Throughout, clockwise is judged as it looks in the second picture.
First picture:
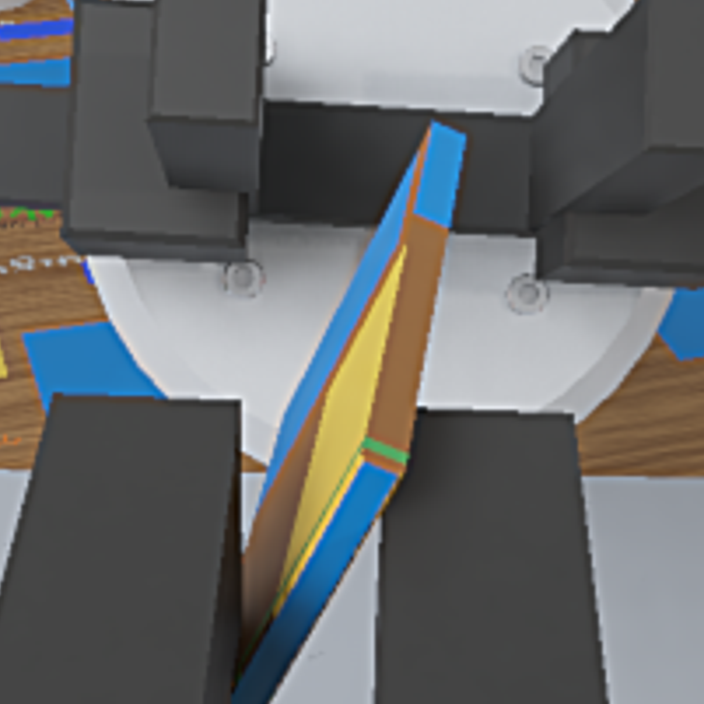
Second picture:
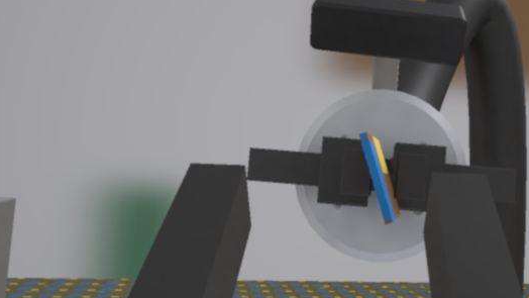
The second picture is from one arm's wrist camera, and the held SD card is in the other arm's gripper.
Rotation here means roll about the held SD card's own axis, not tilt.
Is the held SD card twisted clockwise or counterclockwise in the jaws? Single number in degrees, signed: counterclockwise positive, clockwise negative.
21
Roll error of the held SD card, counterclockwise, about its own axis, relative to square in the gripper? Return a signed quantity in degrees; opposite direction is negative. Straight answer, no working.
21
